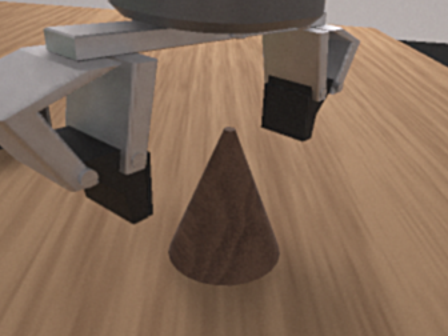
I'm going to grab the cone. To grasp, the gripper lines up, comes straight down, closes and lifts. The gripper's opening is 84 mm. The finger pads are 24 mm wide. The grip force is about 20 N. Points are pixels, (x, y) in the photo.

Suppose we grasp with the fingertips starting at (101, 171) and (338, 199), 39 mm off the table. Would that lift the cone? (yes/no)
no
